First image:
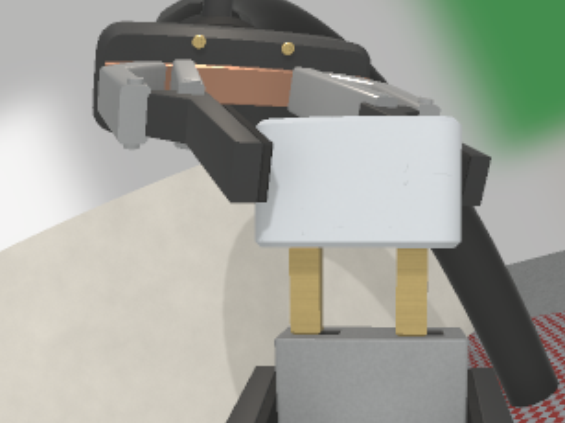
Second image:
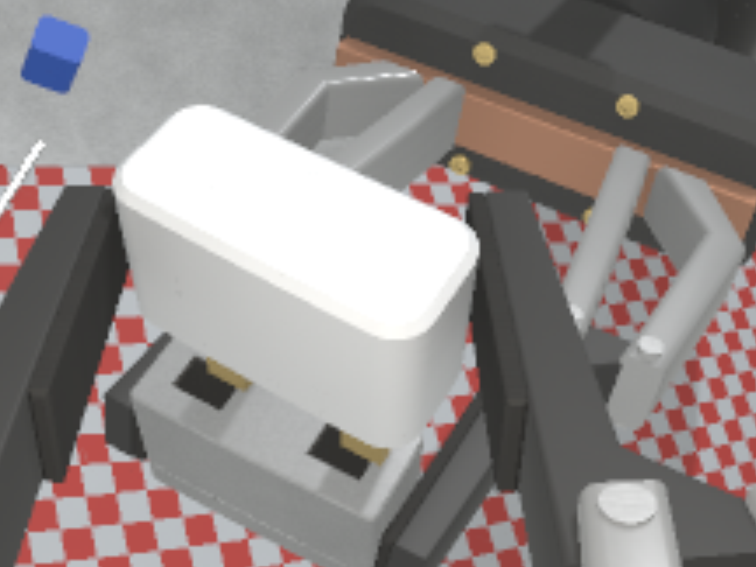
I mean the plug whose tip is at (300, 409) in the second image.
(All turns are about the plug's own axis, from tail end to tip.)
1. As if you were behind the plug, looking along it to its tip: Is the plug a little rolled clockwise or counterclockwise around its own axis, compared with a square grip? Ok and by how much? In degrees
Clockwise, 31 deg
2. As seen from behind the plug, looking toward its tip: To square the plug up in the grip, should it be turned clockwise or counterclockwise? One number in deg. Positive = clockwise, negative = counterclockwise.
-31
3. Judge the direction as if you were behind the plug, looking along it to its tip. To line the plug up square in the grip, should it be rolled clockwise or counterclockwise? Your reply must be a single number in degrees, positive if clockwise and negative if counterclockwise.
-31
